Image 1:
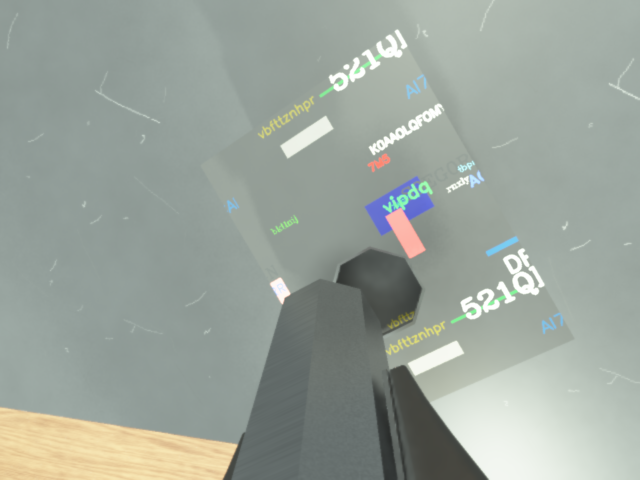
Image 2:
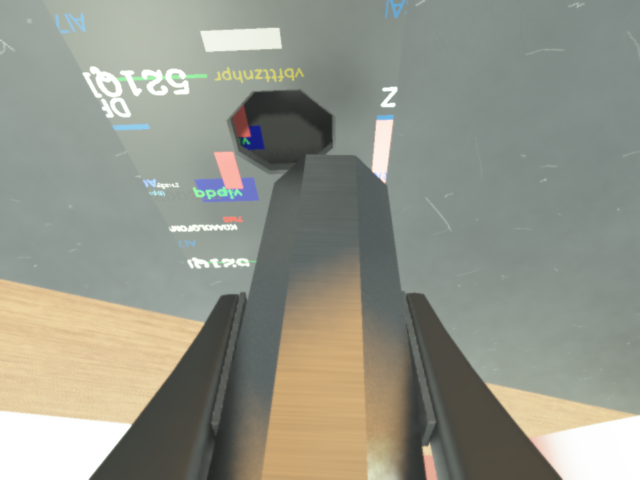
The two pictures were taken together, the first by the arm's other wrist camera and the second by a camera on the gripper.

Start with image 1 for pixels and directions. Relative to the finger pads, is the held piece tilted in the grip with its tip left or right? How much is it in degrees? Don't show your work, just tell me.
3 degrees left
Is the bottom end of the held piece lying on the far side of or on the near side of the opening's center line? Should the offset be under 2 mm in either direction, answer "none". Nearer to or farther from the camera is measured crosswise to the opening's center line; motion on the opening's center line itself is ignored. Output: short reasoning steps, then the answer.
Image 1: tip at [327, 326], opening at [376, 293]
Image 2: tip at [330, 201], opening at [283, 136]
Let g be the gap along the axis, d the offset away from image 1's camera, and s the offset to the right in image 1
s ≈ -12.3 mm
In image 1 it looks 14.1 mm out along the axis: 0.27 g + 0.95 d + 0.14 s = 14.1
In image 2 it looks 17.5 mm out along the axis: 0.65 g - 0.59 d - 0.49 s = 17.5
Solving: g = 26.0 mm, d = 9.3 mm
Answer: far side
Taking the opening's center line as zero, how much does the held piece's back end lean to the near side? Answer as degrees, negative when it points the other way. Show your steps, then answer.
Tip at [327, 326]
50 mm back along its center line: [321, 440]
If it were straight, that would be at [287, 405]
The difference has a component of 22.2 px to the far side
At about 4.14 px/mm, that's 22.2 / 4.14 = 5.4 mm
Its back end leans asin(5.4 / 50) = 6° that way, so its tip points to the near side
Answer: -6
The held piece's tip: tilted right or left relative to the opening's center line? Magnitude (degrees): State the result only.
11 degrees left
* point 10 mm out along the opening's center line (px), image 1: [374, 301]
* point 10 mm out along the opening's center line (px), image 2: [281, 157]
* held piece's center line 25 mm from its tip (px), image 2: [327, 260]
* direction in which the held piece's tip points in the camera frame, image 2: [0.05, -0.67, 0.74]
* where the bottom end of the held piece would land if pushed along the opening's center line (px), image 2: [328, 142]
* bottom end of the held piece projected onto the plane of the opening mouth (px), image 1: [338, 303]
